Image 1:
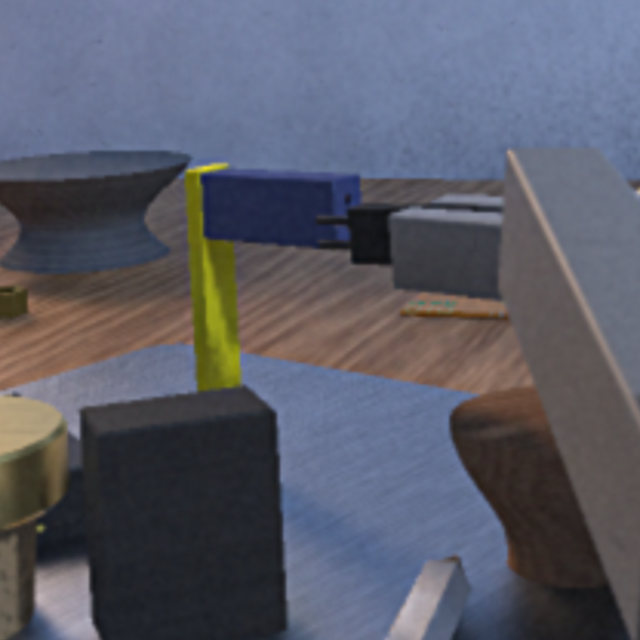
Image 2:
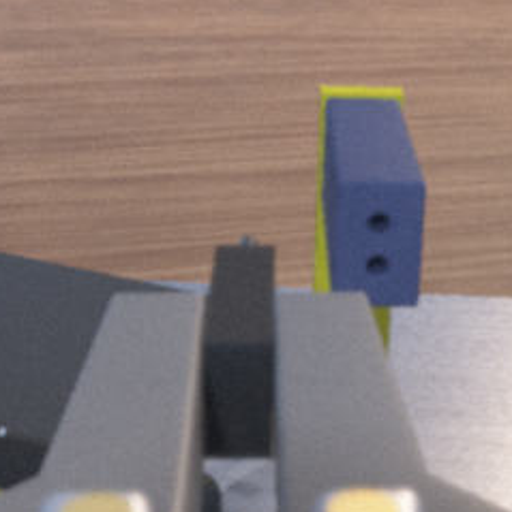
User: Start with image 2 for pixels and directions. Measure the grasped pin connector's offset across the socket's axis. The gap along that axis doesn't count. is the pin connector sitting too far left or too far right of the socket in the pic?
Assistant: too far left
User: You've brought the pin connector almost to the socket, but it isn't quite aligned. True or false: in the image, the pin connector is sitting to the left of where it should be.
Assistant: True
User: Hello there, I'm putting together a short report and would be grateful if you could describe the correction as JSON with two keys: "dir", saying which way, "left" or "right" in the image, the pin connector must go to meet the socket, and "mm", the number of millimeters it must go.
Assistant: {"dir": "right", "mm": 15}
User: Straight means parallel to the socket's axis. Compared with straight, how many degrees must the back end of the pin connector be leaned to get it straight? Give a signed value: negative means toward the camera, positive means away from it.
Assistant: +2°
